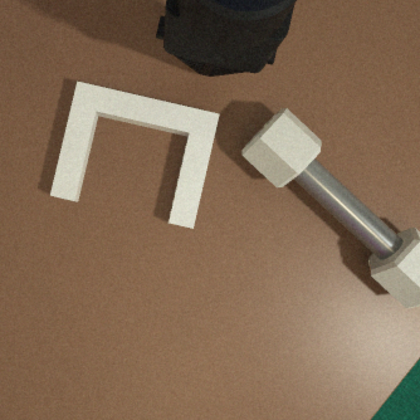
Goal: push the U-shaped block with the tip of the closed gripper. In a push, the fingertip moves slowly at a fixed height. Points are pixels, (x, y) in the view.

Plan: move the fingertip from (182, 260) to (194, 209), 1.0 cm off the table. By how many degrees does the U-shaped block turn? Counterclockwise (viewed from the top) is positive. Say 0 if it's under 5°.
8

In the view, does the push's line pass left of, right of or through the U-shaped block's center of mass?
Right of it

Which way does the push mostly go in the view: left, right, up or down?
up
